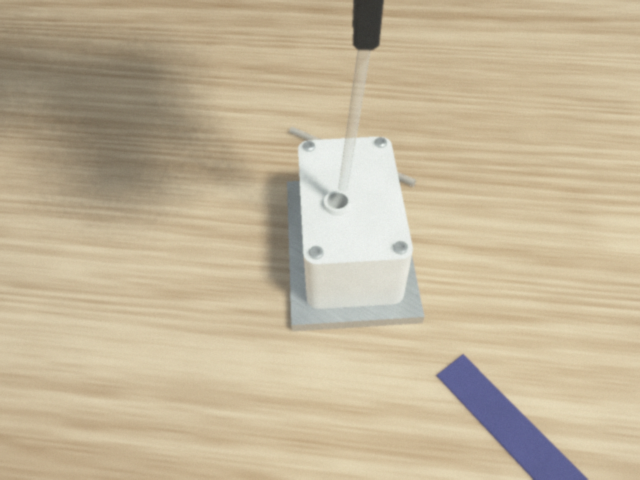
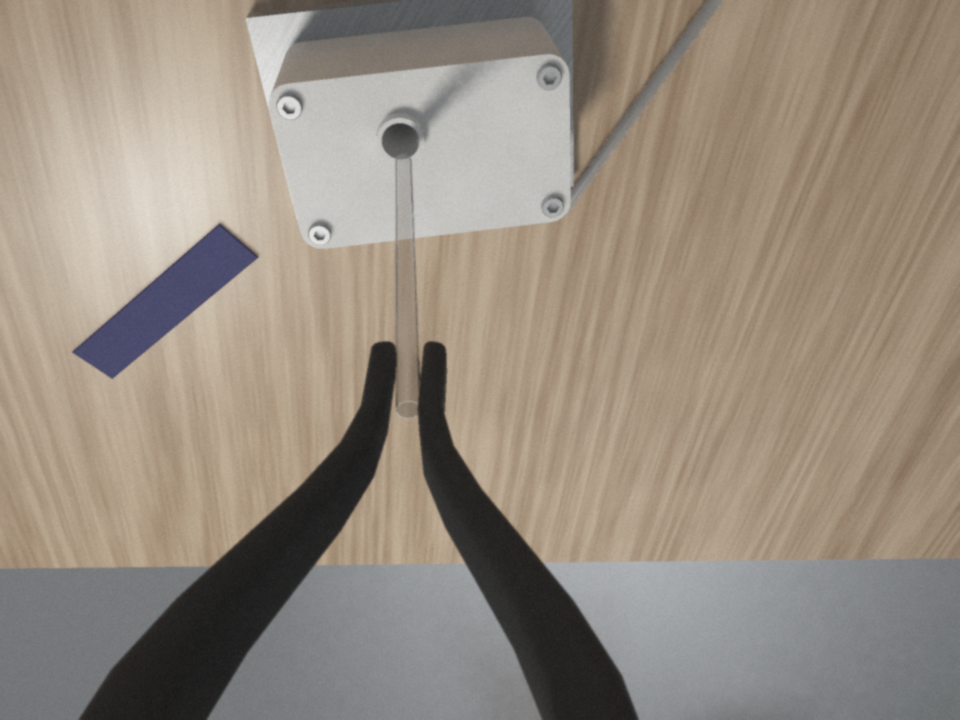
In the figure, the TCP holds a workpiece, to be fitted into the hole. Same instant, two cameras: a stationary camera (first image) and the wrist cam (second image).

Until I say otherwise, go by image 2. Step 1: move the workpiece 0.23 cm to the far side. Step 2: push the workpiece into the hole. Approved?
No. That move goes the wrong way. Swing the workpiece's rear end 5° to the near side, pivoting on its tip. Move the workpiece 0.23 cm to the near side. Then guide it straight in.
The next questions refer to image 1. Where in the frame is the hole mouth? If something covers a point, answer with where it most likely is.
x=337, y=200
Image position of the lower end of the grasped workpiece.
x=342, y=188
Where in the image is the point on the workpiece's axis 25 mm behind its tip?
x=349, y=147
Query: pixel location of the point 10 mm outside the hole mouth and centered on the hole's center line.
x=337, y=185
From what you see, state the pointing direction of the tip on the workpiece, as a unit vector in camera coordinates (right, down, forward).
[-0.07, 0.60, 0.80]
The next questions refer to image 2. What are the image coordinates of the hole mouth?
x=400, y=141
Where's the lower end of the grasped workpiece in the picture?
x=403, y=161
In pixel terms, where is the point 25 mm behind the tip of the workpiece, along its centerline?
x=404, y=213
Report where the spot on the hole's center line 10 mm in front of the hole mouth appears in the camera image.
x=400, y=156
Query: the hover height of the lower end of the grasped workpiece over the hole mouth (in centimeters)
0.79
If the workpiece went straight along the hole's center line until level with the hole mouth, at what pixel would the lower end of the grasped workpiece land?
x=403, y=149
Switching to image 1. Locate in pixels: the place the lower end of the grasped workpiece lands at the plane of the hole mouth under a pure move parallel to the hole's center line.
x=342, y=199
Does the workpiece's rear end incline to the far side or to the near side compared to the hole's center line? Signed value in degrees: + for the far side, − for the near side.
0
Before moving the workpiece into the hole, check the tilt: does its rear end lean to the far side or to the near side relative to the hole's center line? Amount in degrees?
0°
